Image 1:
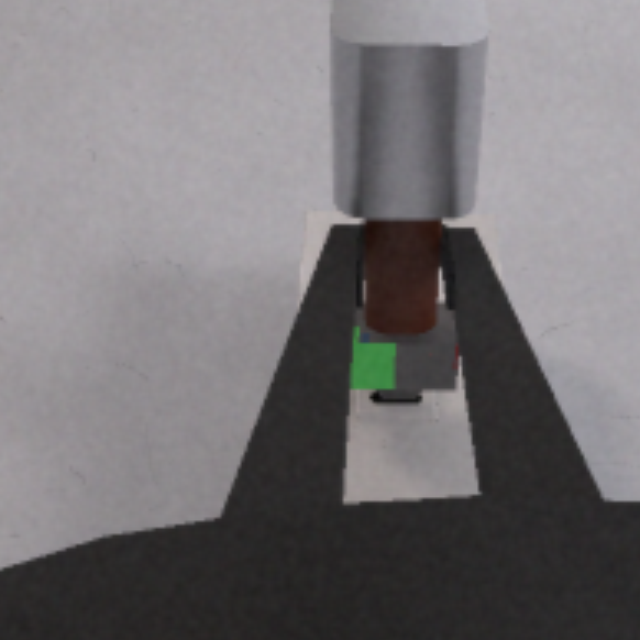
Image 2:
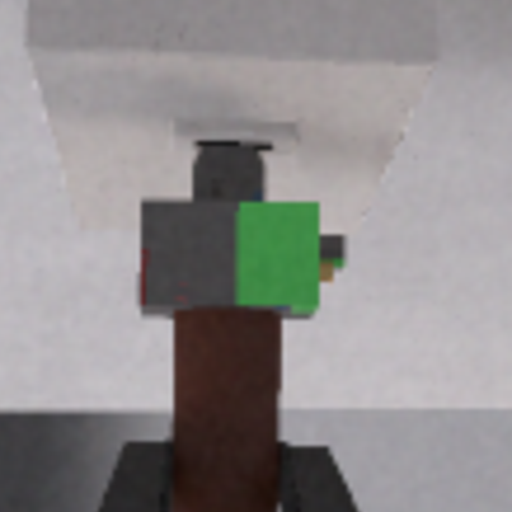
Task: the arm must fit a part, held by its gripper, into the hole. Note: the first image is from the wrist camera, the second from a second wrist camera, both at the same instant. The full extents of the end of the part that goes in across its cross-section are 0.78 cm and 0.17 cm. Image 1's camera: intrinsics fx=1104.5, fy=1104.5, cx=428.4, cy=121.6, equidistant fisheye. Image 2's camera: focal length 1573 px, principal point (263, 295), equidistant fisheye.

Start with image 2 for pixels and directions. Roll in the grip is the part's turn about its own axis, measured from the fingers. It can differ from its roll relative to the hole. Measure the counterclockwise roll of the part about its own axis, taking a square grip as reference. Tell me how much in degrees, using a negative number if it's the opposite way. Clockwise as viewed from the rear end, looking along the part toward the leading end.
0
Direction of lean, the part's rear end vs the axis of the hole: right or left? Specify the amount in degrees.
Right, 1 degree
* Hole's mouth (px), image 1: (396, 397)
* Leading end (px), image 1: (399, 396)
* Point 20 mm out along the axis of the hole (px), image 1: (399, 316)
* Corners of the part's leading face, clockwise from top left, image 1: (381, 393), (416, 393), (416, 399), (381, 398)
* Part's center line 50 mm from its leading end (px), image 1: (405, 159)
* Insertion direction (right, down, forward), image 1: [-0.05, 0.81, 0.59]
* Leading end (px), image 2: (229, 147)
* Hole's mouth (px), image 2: (234, 145)
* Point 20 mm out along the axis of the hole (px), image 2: (229, 330)
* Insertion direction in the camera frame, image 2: [0.02, -0.98, 0.19]
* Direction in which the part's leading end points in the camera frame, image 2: [0.01, -0.99, 0.16]
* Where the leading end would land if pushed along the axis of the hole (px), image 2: (229, 146)
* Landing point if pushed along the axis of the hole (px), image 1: (399, 396)
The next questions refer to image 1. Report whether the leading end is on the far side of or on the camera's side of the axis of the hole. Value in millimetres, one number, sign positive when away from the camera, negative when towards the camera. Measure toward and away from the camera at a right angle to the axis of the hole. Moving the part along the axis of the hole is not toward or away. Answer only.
0.2
